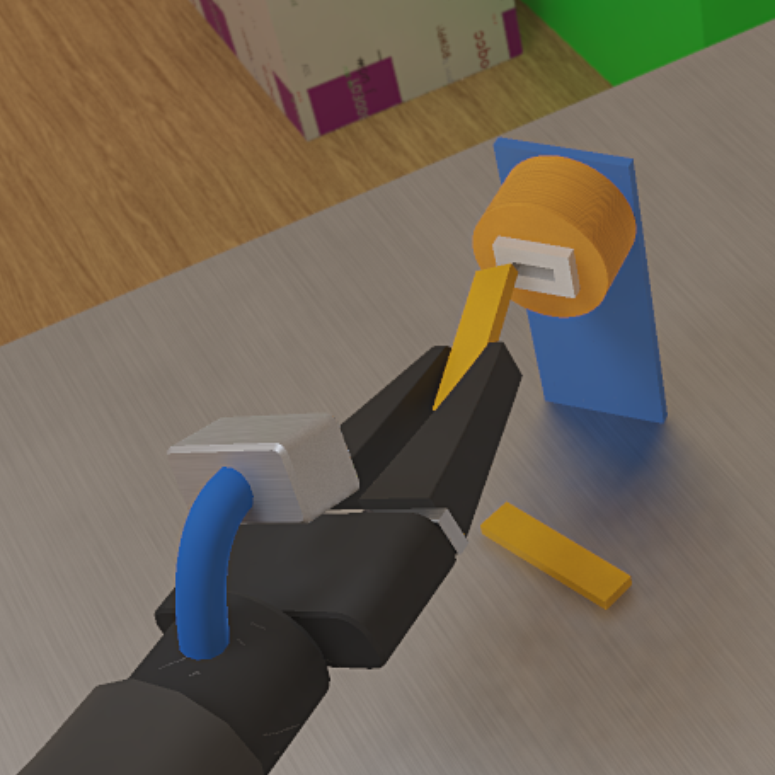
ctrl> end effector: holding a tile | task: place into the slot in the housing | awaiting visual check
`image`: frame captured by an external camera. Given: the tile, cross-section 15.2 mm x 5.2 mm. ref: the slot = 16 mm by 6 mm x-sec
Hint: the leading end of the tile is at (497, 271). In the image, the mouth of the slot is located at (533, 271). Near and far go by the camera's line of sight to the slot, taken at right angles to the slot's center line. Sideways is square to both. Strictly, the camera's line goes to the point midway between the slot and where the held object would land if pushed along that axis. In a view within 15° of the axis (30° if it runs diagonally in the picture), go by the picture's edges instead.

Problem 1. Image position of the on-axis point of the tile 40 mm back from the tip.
(472, 354)
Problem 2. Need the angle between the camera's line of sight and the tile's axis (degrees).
49°
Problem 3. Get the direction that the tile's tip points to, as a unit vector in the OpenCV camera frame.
[0.12, -0.78, 0.61]
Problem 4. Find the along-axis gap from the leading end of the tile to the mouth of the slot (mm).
2 mm
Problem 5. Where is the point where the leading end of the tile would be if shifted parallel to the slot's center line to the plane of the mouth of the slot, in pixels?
(499, 267)
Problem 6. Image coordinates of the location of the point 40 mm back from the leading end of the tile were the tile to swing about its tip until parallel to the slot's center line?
(452, 345)
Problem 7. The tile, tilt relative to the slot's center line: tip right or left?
Left
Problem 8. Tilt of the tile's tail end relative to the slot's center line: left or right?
Right
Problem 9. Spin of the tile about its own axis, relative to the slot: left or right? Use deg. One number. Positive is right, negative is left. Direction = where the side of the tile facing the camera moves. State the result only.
-21
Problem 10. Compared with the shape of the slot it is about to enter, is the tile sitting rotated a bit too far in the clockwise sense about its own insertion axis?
No
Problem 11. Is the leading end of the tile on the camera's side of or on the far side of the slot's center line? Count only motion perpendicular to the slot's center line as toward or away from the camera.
Far side
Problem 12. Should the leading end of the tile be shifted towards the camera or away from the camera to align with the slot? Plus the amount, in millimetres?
Towards, 7 mm
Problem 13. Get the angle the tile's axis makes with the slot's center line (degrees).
11°
